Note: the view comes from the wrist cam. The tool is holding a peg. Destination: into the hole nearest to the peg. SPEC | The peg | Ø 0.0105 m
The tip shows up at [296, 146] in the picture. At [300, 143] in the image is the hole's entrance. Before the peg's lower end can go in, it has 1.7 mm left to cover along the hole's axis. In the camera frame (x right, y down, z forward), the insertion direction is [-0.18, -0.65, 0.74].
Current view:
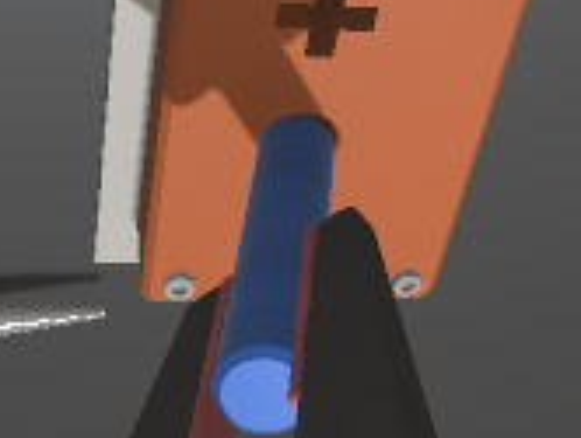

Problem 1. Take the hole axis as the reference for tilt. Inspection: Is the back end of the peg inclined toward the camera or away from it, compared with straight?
The back end is inclined 20° toward the camera.
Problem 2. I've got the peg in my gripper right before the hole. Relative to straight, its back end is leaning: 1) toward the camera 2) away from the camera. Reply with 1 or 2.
1
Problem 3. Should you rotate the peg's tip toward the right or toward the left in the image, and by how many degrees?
Toward the left, 8°
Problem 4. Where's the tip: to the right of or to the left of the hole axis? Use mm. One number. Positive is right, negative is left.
-1
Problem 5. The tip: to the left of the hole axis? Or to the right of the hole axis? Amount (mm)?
Left, 1 mm
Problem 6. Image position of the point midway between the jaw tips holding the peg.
[280, 265]
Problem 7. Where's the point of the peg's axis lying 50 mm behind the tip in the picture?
[269, 358]
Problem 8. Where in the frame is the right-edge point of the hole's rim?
[338, 136]
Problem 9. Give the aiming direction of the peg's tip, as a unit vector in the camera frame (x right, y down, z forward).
[0.00, -0.38, 0.92]
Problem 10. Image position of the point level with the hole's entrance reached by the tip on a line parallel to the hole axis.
[295, 138]
